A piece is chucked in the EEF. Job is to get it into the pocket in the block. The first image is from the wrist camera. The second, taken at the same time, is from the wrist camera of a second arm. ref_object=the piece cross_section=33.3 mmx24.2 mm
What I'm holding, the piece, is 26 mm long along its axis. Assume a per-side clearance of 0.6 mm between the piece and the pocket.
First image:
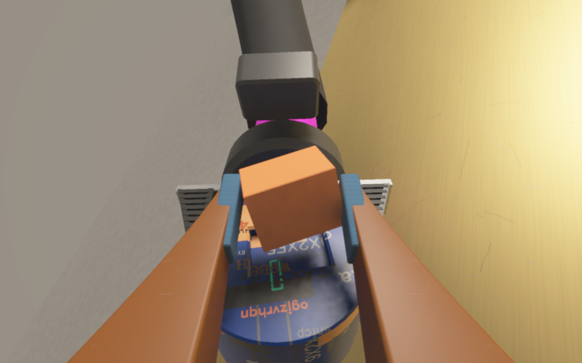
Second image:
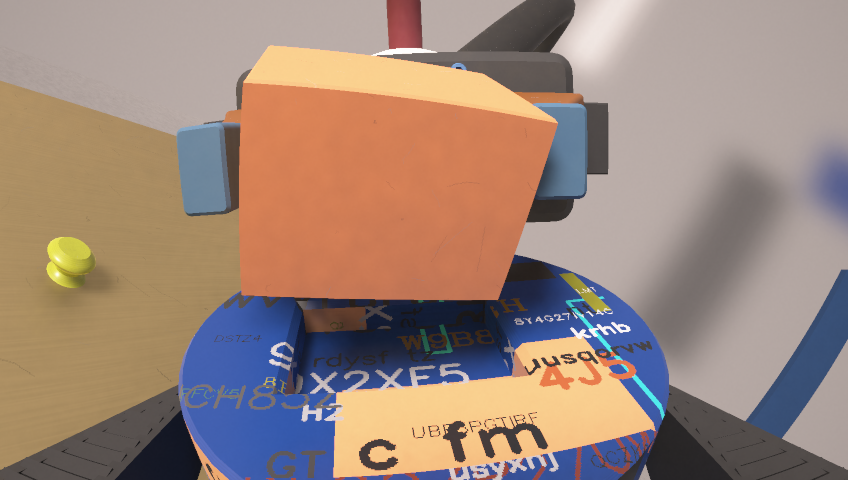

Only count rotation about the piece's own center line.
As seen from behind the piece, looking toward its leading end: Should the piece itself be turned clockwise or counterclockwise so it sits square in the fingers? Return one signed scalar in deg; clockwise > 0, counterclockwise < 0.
13
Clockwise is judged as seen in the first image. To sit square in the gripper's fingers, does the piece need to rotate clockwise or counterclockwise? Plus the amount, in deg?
13° clockwise
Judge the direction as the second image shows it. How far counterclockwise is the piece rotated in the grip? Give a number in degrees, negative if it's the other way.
13
